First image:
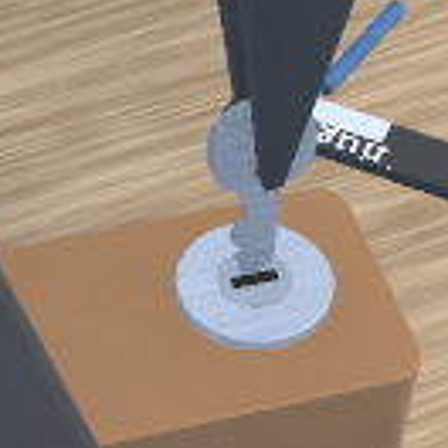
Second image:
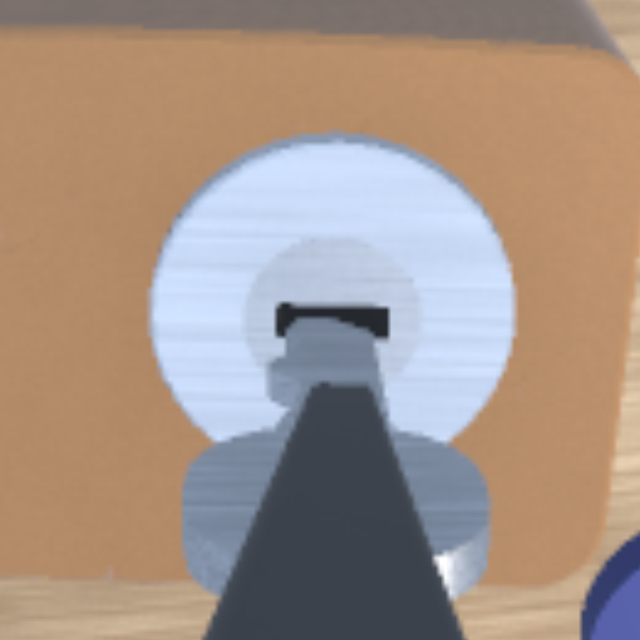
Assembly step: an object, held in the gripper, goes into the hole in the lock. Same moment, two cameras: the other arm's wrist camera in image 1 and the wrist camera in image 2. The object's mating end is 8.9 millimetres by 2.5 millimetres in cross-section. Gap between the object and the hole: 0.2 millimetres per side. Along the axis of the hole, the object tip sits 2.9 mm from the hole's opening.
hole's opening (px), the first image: (254, 278)
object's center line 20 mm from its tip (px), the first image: (256, 193)
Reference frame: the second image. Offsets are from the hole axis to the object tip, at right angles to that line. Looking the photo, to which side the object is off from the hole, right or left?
Left
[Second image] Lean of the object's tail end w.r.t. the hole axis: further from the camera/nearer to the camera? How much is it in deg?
nearer, 2.7°
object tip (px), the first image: (247, 269)
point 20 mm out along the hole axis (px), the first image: (261, 207)
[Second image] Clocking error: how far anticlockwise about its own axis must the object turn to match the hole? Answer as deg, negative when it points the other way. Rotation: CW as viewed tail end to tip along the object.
-0.8
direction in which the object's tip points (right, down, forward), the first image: [0.01, 0.66, 0.75]
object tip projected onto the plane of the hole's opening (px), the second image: (315, 318)
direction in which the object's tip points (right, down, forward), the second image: [-0.14, -0.41, 0.90]
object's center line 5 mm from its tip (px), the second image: (317, 356)
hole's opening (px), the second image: (332, 321)
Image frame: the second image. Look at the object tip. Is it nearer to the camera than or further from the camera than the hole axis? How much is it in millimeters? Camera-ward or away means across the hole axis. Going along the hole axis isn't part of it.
nearer, 0.3 mm
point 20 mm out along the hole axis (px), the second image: (336, 433)
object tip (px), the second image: (315, 332)
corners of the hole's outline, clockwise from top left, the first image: (229, 278), (275, 268), (279, 279), (233, 289)
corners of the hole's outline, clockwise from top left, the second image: (277, 303), (389, 306), (387, 339), (276, 336)
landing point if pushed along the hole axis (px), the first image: (246, 279)
